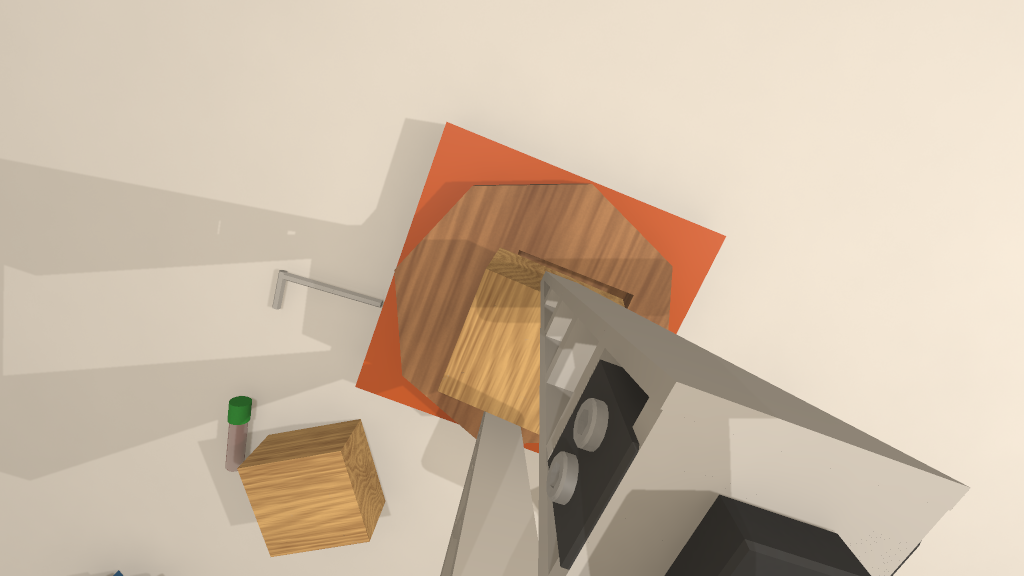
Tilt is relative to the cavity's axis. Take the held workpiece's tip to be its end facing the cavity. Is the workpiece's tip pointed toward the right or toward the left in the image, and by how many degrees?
Toward the right, 8°

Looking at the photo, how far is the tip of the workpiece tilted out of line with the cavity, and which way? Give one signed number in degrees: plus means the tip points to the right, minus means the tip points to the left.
8°

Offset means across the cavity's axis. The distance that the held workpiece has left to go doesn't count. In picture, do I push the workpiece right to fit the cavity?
Yes

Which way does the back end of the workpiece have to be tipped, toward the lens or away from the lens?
Toward the lens

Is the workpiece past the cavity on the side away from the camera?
No

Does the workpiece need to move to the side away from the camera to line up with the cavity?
Yes
